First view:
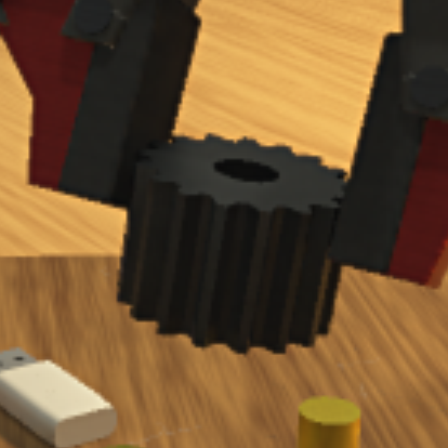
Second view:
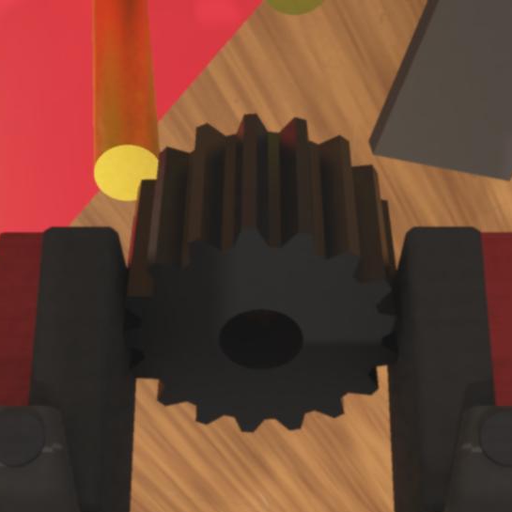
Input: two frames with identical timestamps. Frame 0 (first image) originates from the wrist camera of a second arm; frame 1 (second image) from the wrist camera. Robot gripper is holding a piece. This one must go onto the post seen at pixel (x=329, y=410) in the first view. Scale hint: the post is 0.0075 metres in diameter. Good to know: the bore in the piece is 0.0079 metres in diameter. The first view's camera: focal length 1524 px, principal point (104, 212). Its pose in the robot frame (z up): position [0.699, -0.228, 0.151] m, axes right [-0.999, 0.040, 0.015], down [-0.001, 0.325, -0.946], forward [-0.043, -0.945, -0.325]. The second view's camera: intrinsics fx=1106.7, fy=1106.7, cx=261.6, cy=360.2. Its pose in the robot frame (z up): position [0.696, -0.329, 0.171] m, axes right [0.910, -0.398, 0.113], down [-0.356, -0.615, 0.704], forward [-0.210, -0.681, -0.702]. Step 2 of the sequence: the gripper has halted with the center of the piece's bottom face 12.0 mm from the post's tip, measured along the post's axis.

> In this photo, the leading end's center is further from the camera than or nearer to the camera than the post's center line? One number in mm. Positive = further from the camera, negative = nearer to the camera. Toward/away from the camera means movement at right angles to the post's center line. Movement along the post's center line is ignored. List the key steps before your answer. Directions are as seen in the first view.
The first view: leading end at (223, 305), post at (329, 410)
The second view: leading end at (261, 222), post at (128, 173)
Let g be the gap along the axis, d the offset away from the first view's camera, and s the offset to the right in the first view
s ≈ -13.5 mm
In the first view it looks 11.5 mm out along the axis: 0.9 g + 0.44 d + 0.02 s = 11.5
In the second view it looks 5.4 mm out along the axis: 0.58 g + 0.78 d + 0.23 s = 5.4
Solving: g = 12.2 mm, d = 1.9 mm
Final answer: 1.9
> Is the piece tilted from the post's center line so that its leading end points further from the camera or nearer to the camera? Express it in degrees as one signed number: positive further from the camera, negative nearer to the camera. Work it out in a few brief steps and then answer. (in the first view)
If it were straight, the piece would be seen about 68° from end-on
It's seen about 67° from end-on
Its rear end leans 68 - 67 = 1° nearer to the camera, so its leading end points further from the camera
Final answer: 1
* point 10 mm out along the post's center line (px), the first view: (335, 334)
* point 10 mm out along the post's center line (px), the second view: (130, 229)
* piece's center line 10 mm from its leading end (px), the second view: (261, 286)
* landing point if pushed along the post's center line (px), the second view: (249, 156)
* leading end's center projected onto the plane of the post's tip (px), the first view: (219, 395)
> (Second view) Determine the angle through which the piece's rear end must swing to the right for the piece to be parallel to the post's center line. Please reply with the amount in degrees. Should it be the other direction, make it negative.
7
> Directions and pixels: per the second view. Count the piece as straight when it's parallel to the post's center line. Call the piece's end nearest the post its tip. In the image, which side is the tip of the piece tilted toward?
Right
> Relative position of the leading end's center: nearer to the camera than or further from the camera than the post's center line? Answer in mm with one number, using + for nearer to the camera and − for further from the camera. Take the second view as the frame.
0.6
